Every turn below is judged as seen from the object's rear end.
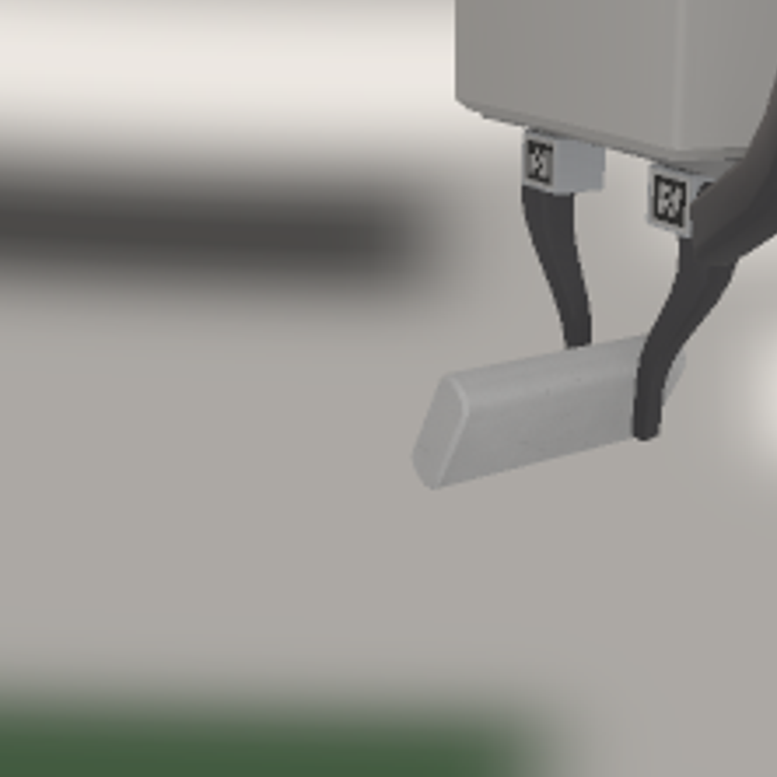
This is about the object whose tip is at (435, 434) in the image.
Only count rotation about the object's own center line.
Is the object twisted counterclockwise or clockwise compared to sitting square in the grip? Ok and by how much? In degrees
Counterclockwise, 27 degrees

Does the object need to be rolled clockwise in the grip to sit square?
Yes
